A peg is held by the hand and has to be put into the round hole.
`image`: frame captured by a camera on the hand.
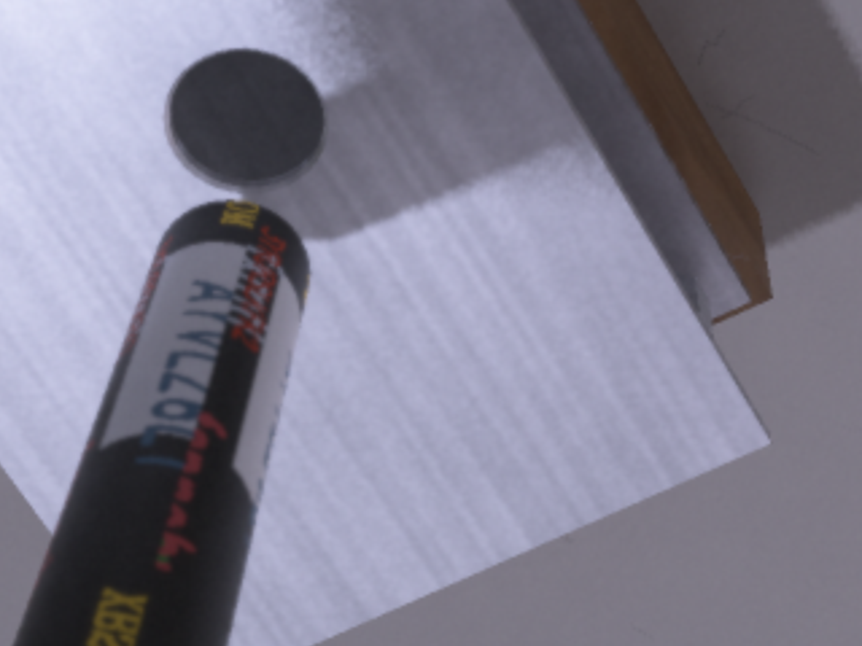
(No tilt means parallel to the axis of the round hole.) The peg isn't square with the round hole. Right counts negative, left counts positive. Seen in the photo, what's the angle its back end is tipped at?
2°
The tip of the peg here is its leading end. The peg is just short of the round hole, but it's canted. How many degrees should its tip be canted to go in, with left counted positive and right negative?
+2°
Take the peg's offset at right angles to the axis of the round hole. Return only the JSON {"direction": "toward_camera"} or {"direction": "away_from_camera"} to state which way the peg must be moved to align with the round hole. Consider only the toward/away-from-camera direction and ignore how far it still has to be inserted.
{"direction": "toward_camera"}
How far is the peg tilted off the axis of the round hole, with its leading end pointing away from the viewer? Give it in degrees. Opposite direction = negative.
4
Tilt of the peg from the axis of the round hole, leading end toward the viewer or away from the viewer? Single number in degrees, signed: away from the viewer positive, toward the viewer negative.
4
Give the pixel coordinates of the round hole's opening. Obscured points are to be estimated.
(246, 121)
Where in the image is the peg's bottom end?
(235, 261)
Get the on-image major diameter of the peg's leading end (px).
120
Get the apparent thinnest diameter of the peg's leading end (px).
106
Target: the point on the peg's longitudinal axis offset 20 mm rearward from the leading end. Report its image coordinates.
(195, 395)
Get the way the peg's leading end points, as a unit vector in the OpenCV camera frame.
[0.01, -0.28, 0.96]
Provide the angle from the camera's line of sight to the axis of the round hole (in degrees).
30
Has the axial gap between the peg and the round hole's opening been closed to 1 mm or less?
no
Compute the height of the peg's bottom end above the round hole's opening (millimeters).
11
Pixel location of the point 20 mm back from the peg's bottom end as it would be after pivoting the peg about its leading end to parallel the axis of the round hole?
(200, 412)
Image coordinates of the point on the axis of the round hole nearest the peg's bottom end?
(229, 187)
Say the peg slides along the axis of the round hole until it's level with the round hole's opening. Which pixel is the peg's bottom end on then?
(250, 193)
